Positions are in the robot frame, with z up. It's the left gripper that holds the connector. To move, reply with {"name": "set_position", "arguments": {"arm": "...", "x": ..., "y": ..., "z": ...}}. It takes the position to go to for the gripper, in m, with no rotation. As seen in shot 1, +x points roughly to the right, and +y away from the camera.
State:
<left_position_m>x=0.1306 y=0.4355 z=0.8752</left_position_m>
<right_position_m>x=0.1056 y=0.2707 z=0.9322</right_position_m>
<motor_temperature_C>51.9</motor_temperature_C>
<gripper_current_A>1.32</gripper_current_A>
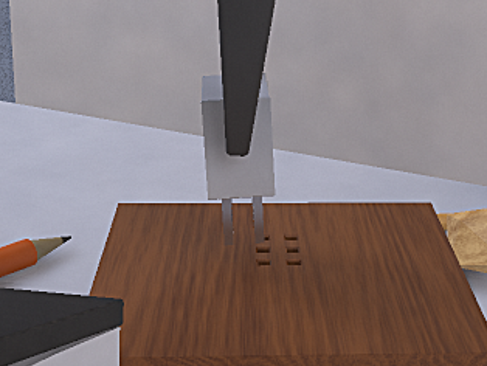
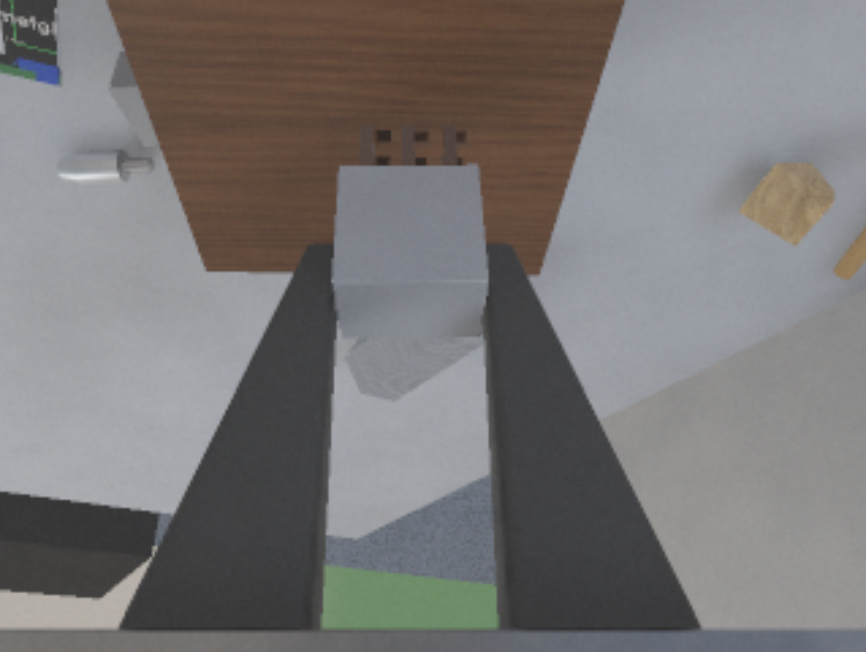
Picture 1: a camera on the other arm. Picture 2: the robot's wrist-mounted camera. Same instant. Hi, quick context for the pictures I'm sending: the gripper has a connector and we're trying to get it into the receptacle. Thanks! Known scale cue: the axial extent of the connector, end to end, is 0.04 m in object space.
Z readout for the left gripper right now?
0.8752
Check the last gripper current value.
1.32 A
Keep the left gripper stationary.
{"name": "set_position", "arguments": {"arm": "left", "x": 0.1306, "y": 0.4355, "z": 0.8752}}
